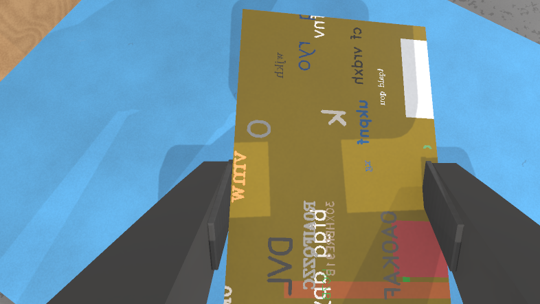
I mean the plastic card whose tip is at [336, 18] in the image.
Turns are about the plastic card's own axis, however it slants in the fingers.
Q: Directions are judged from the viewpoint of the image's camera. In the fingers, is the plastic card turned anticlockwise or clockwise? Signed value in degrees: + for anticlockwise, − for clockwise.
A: -9.0
